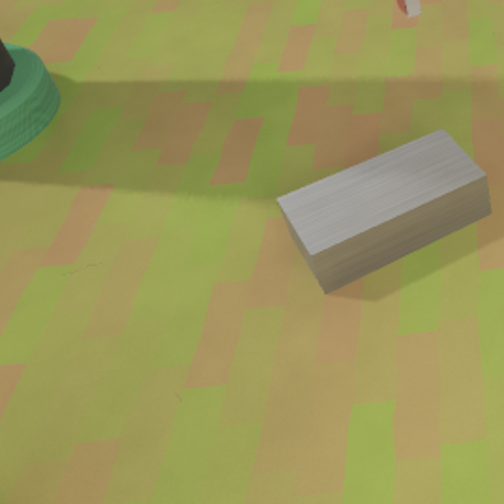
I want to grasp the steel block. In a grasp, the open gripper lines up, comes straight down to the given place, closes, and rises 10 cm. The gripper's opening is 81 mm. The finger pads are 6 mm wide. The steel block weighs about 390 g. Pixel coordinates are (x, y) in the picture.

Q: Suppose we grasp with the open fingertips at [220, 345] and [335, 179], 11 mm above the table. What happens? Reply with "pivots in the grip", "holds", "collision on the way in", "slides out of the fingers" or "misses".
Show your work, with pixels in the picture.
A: Way in: clear.
The fingers overlap it by 9 mm from their tips.
They meet a corner or a slope.
That's too steep for friction to hold.
Answer: slides out of the fingers
